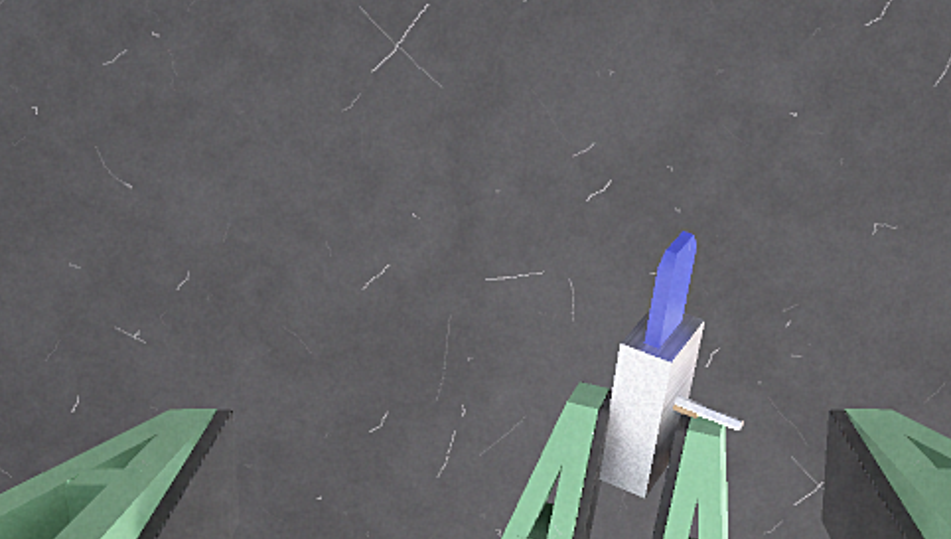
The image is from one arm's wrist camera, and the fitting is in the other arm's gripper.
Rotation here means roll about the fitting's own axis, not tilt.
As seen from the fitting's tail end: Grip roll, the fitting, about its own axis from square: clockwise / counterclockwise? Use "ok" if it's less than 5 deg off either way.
Counterclockwise
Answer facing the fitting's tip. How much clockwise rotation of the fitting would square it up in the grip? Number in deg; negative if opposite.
-14
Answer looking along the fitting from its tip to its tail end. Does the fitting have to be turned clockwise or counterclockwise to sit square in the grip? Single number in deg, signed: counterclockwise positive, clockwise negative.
14
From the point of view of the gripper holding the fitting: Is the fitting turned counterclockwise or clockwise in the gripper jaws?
Counterclockwise
